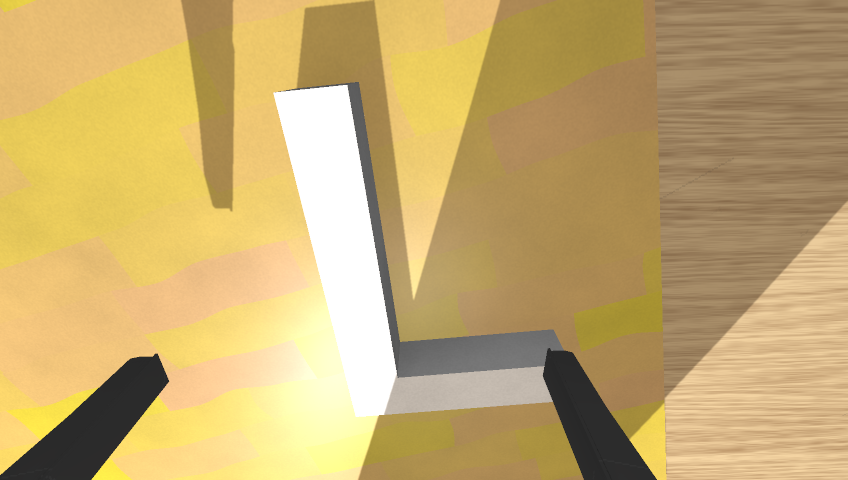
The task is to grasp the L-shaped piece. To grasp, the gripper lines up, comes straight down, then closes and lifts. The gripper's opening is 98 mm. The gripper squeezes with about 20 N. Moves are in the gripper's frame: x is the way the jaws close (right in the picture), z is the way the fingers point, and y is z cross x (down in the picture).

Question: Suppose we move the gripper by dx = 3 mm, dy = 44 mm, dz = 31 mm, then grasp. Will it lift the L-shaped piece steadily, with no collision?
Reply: No

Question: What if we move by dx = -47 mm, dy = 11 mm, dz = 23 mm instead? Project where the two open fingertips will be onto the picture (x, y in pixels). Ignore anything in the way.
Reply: (75, 341) and (376, 337)

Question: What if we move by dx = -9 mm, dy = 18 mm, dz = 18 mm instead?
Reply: (188, 369) and (492, 365)

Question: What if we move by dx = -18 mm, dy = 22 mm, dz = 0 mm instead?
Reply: (125, 426) and (472, 421)
